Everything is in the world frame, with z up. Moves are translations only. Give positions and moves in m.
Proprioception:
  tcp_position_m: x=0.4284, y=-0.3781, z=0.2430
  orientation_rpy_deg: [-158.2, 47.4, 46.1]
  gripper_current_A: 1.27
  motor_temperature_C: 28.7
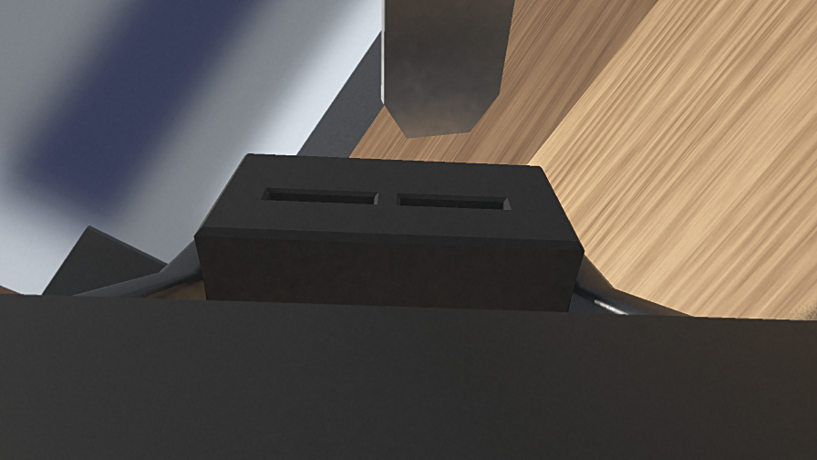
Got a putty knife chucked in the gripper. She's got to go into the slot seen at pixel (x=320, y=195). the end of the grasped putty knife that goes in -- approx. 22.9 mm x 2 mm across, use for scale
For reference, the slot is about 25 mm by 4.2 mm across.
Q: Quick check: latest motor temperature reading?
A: 28.7 C
